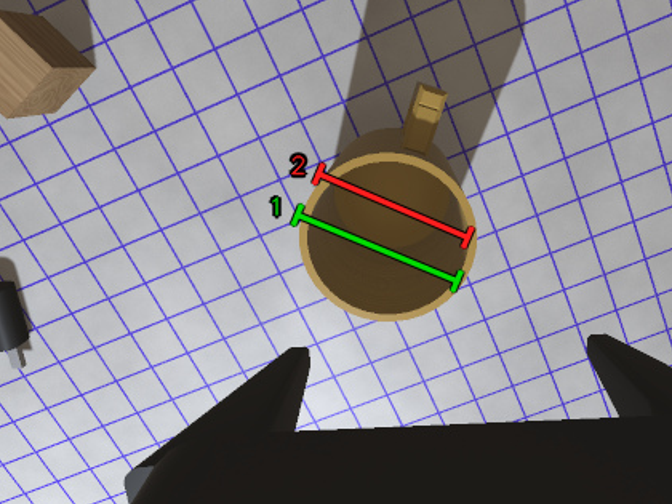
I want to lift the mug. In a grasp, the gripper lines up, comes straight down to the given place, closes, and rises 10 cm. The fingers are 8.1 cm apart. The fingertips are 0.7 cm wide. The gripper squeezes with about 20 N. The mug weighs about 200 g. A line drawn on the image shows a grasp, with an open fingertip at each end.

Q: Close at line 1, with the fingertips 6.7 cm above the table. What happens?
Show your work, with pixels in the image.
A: Open fingertips: (297, 215) and (456, 281)
Way in: clear.
The fingers overlap it by 2.2 cm from their tips.
Width at the pads: 7.2 cm
Once gripped, the pads press on it about 10° from head-on.
Weight: about 200 g
Center of mass: (394, 197), 1.9 cm horizontally from the middle of where it's gripped
The pads can hold that.
Answer: It's held firmly, and lifts cleanly.
